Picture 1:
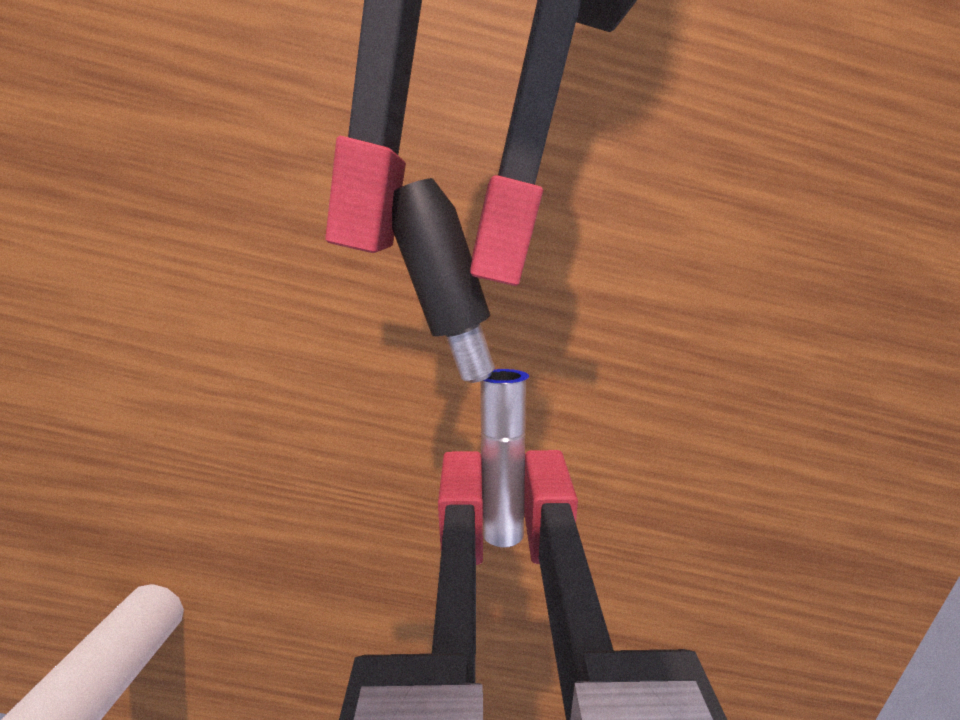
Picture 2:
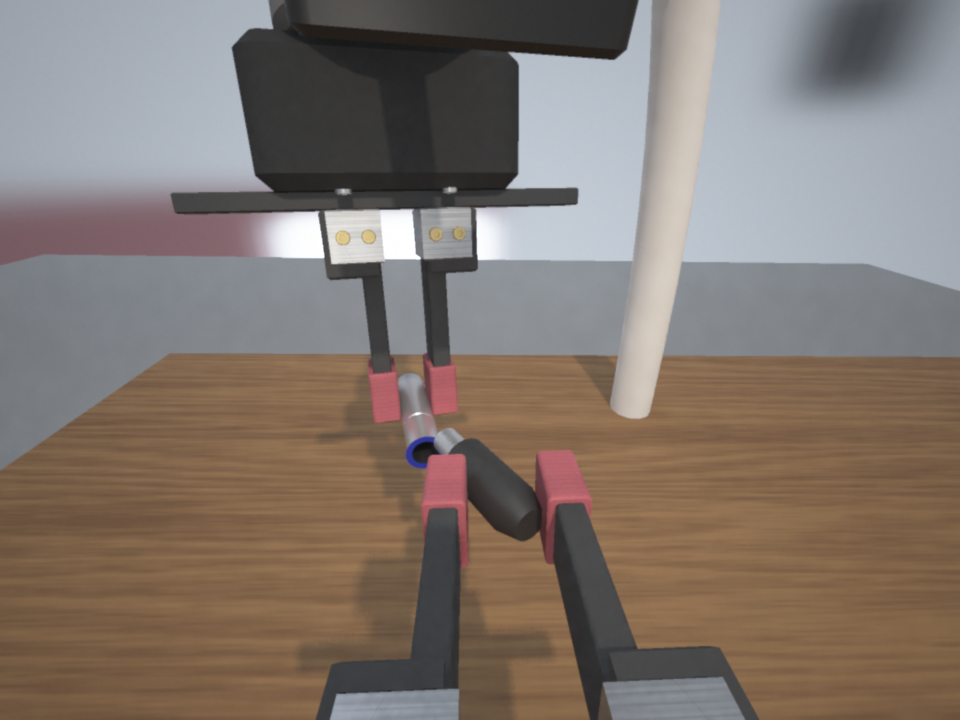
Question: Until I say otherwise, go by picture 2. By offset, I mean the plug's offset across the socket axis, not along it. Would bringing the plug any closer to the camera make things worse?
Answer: Yes
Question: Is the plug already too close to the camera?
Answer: Yes
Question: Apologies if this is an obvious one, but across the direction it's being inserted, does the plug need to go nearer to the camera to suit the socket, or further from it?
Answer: further
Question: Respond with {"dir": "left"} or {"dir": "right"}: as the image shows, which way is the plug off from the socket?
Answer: {"dir": "right"}
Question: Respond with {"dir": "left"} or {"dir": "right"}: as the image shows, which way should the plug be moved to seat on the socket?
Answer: {"dir": "left"}
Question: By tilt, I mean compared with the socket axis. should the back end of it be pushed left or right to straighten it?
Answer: left
